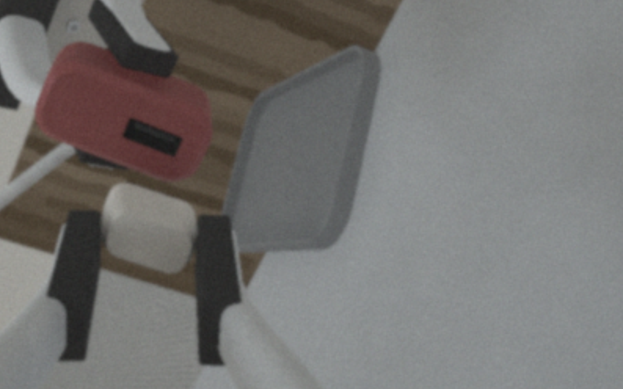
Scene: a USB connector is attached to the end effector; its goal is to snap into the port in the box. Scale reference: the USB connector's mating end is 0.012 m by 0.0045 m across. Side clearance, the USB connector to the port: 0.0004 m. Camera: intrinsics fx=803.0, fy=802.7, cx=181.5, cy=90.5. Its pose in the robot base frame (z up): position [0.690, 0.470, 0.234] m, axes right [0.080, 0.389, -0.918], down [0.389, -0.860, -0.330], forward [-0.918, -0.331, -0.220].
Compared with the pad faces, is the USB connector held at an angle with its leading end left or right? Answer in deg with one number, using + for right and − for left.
-1

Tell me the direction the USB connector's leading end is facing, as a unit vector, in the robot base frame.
[-0.96, -0.23, -0.14]

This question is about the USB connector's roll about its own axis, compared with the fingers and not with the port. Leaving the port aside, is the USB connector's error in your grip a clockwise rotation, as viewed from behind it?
Yes

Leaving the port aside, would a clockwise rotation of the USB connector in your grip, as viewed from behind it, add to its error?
Yes

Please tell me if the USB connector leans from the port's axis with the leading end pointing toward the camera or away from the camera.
away

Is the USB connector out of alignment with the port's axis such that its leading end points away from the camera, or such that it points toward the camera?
away

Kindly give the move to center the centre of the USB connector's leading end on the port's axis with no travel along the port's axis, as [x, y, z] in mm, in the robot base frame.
[-0.4, 13.1, 4.6]

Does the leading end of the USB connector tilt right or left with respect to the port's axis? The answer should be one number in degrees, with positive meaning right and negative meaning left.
-1

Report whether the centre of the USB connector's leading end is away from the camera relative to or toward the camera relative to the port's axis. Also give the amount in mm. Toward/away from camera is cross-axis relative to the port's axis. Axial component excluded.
away, 13.9 mm

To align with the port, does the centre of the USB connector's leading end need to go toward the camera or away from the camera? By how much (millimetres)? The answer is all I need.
toward, 13.9 mm

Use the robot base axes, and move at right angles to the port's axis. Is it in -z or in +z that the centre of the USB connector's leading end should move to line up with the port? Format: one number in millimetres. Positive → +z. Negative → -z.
4.6

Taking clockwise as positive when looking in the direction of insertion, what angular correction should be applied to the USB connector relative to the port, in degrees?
4°

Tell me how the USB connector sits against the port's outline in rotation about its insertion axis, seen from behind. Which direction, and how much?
Counterclockwise, 4 degrees
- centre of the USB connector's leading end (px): (149, 199)
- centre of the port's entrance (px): (152, 137)
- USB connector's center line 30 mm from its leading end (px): (148, 241)
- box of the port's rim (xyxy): [121, 116, 183, 157]
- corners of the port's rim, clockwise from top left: (130, 116), (183, 137), (174, 157), (121, 137)
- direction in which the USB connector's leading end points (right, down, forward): [-0.04, -0.13, 0.99]
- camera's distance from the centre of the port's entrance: 17.7 cm
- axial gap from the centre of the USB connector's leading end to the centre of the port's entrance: 2.7 mm
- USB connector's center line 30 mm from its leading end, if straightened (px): (142, 276)
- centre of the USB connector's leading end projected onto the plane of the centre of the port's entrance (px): (149, 193)
